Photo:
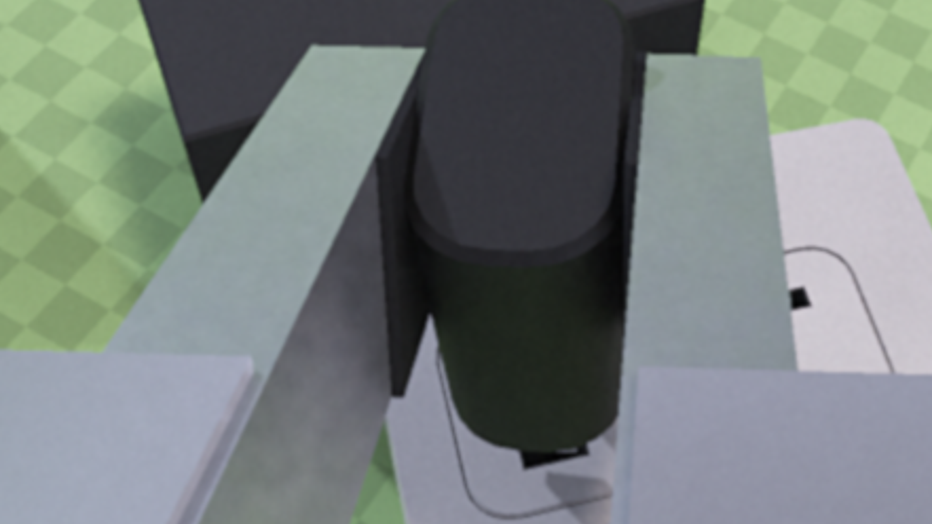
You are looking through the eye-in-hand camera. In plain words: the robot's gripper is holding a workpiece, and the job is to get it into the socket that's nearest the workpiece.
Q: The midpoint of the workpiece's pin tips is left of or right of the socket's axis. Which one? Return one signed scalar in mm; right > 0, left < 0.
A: 1
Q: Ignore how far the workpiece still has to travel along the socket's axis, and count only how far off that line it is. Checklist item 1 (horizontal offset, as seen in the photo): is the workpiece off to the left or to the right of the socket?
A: Right
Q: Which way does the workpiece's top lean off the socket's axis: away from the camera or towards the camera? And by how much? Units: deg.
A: Towards, 1.0°
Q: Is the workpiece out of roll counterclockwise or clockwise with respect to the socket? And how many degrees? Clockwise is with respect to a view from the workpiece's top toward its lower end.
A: Clockwise, 18.0°
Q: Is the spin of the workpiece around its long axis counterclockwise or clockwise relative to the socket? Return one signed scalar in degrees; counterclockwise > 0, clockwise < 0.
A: -18.0
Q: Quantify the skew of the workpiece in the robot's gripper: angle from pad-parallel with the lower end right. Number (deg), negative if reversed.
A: -0.3
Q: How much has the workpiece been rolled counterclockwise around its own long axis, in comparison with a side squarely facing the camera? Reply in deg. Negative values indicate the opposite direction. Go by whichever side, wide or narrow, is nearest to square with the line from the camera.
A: -9.9
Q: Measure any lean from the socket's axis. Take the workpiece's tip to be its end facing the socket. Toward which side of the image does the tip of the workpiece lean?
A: Right
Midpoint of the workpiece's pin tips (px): (553, 396)
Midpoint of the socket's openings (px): (541, 403)
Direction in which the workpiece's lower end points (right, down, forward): [-0.02, 0.55, 0.84]
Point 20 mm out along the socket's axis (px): (542, 319)
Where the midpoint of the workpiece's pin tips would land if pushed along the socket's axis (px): (553, 405)
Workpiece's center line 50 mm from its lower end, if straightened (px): (562, 144)
